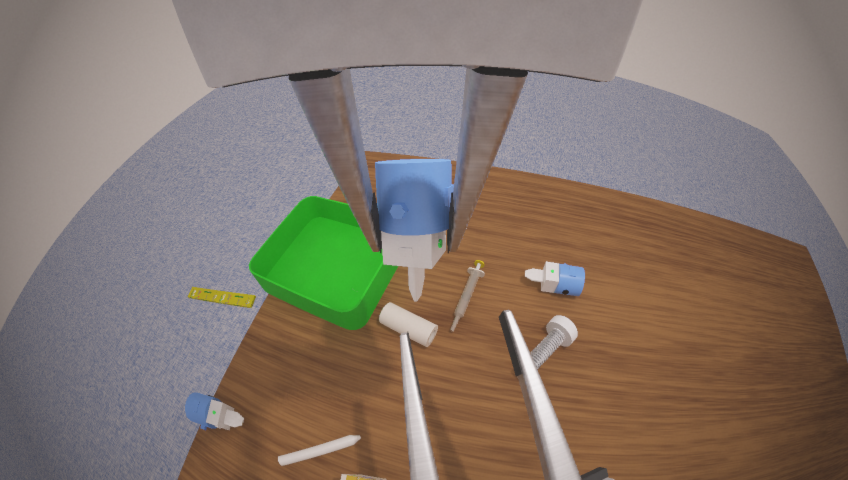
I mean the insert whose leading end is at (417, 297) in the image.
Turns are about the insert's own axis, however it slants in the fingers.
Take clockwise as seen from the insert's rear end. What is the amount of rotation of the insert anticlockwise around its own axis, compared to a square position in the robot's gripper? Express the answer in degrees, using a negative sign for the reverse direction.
-17
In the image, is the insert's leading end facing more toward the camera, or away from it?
away
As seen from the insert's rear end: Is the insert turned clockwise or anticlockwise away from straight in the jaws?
clockwise
